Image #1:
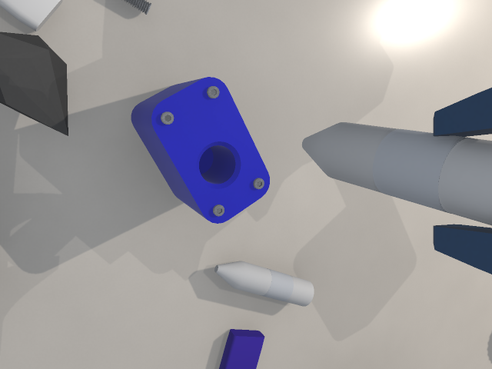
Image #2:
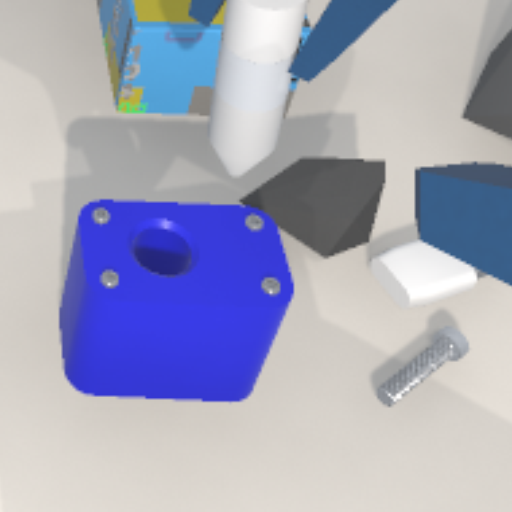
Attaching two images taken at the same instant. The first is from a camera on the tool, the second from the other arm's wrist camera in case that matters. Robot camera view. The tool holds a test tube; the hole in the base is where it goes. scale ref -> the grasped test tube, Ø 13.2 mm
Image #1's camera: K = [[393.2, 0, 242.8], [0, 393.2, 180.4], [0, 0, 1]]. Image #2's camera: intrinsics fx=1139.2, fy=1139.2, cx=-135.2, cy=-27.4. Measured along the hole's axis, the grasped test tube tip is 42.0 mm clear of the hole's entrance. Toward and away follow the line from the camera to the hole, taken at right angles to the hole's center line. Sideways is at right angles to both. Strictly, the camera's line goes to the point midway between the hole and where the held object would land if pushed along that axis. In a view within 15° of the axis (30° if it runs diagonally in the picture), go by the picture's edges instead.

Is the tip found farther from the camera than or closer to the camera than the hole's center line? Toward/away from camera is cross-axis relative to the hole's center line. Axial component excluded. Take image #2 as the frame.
closer

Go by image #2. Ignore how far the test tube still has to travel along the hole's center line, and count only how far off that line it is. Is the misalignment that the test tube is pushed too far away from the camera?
No

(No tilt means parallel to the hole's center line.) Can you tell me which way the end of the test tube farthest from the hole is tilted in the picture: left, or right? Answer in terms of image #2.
Left

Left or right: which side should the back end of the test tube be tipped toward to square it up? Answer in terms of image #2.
Right

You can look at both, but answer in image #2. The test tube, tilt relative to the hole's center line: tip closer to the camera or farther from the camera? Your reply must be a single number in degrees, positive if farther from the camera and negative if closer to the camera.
7

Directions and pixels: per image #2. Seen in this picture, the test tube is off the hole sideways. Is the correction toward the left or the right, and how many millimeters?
Toward the left, 9.5 mm
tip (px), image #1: (306, 143)
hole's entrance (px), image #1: (219, 165)
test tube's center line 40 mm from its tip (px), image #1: (459, 175)
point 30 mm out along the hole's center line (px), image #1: (258, 178)
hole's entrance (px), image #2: (163, 247)
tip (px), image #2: (235, 170)
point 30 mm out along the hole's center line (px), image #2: (187, 163)
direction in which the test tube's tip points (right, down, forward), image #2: [0.11, 0.72, 0.69]
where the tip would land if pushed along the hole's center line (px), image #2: (195, 291)
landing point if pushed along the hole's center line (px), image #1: (239, 135)

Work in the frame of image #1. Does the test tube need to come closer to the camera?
Yes.

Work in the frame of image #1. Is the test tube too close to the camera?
No.

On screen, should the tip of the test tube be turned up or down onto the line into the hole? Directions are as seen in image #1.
down

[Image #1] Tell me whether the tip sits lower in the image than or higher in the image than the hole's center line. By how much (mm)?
higher, 11.9 mm
